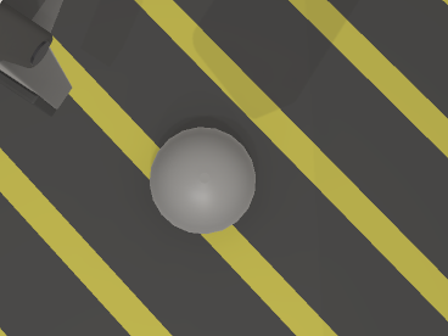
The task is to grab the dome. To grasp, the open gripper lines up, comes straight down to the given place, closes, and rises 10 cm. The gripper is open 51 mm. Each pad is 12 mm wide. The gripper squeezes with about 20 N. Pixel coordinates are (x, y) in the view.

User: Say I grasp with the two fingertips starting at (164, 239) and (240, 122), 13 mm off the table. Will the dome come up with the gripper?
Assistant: No
